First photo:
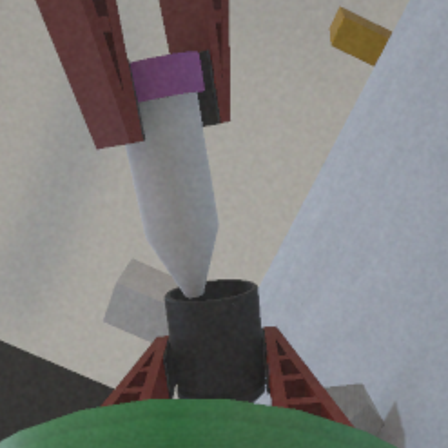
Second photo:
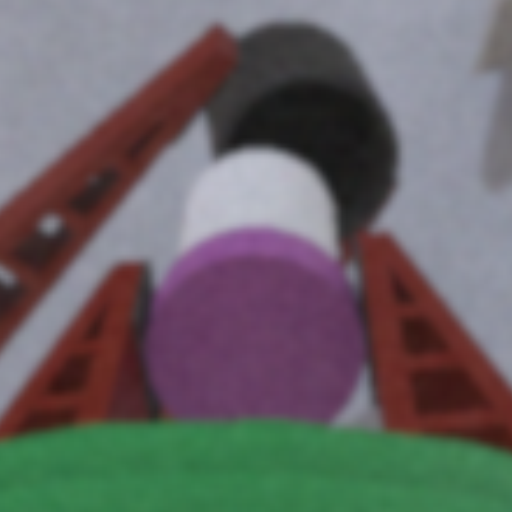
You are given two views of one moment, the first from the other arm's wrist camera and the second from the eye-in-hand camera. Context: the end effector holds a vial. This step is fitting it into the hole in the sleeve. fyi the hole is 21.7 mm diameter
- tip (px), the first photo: (194, 294)
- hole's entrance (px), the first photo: (210, 289)
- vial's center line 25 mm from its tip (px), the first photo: (174, 193)
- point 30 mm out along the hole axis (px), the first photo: (197, 168)
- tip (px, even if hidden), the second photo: (260, 176)
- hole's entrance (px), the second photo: (307, 162)
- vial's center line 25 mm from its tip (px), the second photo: (258, 249)
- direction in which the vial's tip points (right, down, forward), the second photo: [0.04, -0.41, 0.91]
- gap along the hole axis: 0.4 mm
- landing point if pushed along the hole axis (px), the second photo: (259, 176)
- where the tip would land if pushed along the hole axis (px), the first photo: (194, 296)
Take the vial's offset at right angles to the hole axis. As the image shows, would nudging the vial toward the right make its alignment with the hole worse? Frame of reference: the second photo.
No
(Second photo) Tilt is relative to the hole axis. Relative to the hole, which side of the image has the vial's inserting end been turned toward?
Right
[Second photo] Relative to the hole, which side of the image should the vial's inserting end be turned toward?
Left
